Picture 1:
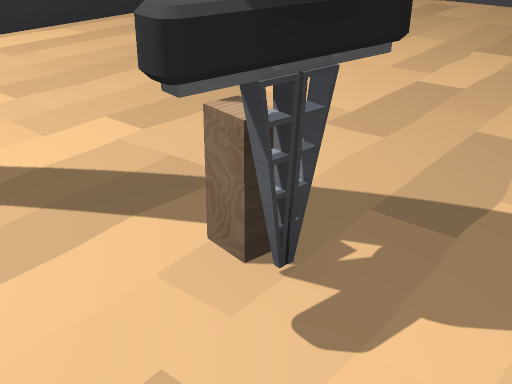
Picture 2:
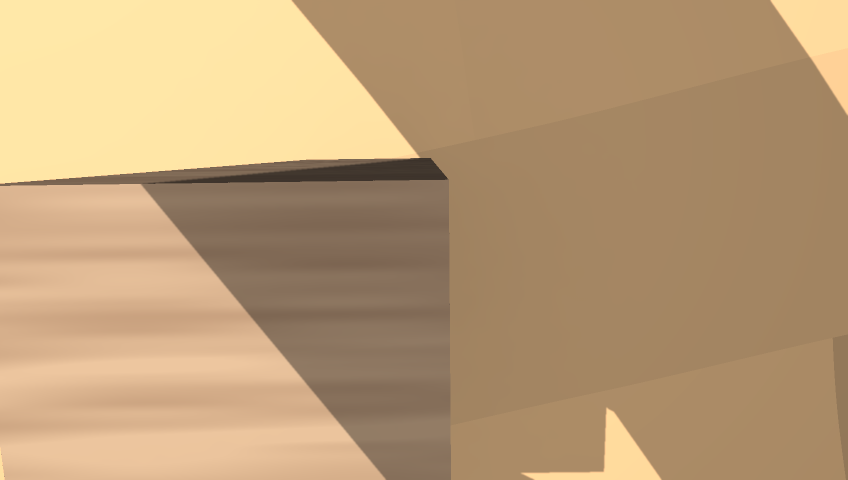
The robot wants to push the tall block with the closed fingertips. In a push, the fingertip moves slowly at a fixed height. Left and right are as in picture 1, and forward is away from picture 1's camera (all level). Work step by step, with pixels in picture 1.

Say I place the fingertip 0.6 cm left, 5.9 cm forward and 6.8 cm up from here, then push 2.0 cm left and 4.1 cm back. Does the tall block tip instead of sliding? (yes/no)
Center of mass: (241, 179)
Path: (271, 100) to (231, 125)
The push is 7.2 cm up, and the edge of the base is 1.3 cm past the center of mass.
Tipping takes table friction over about 0.2, and most tables have more.
Answer: yes
